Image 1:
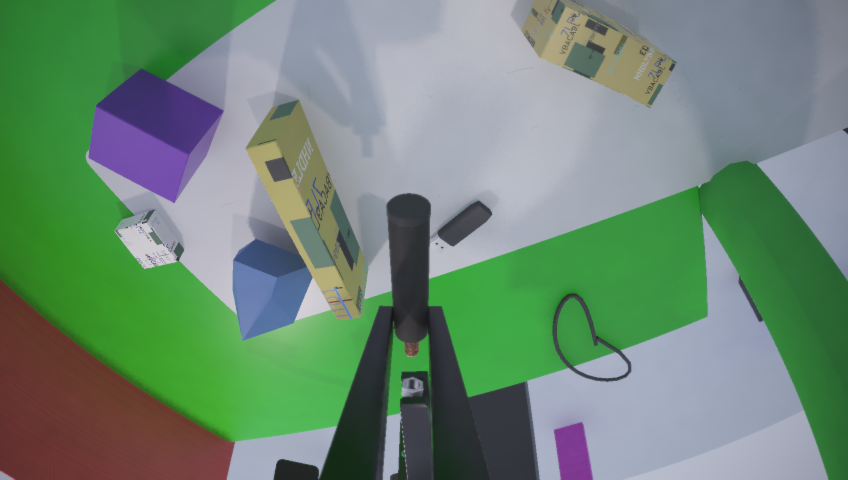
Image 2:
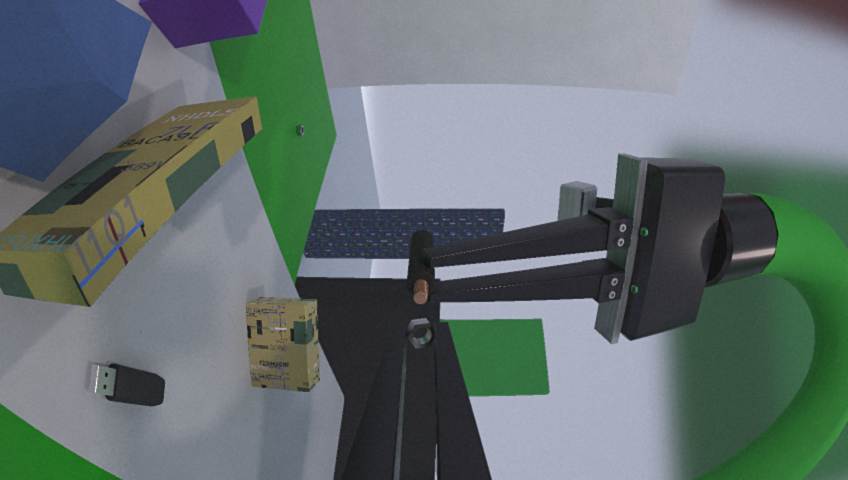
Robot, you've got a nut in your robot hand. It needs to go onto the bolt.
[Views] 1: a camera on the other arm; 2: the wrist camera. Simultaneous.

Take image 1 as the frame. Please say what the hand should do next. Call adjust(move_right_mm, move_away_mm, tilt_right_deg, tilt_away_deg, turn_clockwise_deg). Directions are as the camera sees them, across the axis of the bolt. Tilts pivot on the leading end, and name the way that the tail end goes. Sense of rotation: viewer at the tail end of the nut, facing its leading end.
adjust(-0.2, -0.1, 8, 15, 0)
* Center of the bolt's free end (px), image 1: [411, 351]
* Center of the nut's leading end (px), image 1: [412, 384]
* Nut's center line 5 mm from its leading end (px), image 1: [411, 392]
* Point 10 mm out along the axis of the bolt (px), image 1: [412, 365]
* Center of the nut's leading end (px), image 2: [419, 330]
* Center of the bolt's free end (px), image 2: [420, 298]
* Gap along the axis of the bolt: 26.0 mm
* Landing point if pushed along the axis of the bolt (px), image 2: [420, 298]
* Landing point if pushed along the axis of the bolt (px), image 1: [412, 351]
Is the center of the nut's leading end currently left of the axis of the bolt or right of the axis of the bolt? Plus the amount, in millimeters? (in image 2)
0.1 mm left
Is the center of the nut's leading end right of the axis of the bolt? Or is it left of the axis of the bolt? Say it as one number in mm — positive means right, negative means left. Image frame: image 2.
-0.1
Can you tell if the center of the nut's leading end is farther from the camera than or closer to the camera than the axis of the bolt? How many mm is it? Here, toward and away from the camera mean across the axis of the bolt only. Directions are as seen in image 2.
0.2 mm farther
